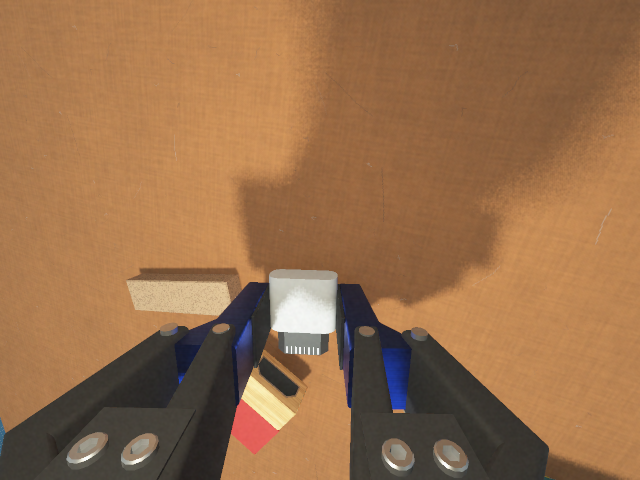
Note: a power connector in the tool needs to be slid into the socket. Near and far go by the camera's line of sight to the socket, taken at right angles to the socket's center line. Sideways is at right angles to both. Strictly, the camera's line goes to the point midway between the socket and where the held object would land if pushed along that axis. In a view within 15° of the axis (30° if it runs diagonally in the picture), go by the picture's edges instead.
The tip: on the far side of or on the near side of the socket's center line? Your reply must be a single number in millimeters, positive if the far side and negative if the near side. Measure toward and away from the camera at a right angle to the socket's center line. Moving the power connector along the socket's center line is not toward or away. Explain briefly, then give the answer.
Tip at (303, 349), socket at (277, 378)
Gap along the axis ≈ 25.3 mm
Pushed straight in, it lands at (277, 378)
Its miss has a component of 0.1 px to the near side
Scale that way ≈ 1.71 px/mm
Offset = 0.1 / 1.71 = 0.1 mm
Answer: -0.1
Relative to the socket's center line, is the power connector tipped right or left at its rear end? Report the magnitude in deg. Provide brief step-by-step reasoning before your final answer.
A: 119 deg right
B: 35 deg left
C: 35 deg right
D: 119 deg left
Tip at (303, 349)
30 mm back along its center line: (303, 288)
If it were straight, that would be at (340, 307)
The difference has a component of 40.4 px left
At about 2.37 px/mm, that's 40.4 / 2.37 = 17.0 mm
Its rear end leans asin(17.0 / 30) = 35° that way, so its tip points right
Answer: B
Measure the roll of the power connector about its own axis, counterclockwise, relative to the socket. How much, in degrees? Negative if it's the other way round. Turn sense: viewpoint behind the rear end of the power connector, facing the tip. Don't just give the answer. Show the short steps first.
Across its tip, its midline runs from (278, 347) to (328, 350)
Matched to the socket, that would run from (280, 344) to (327, 353)
So it's rolled about 13° counterclockwise
Answer: 13
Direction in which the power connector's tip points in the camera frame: [-0.01, 0.97, 0.22]
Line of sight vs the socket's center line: 40 deg
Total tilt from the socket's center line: 35 deg
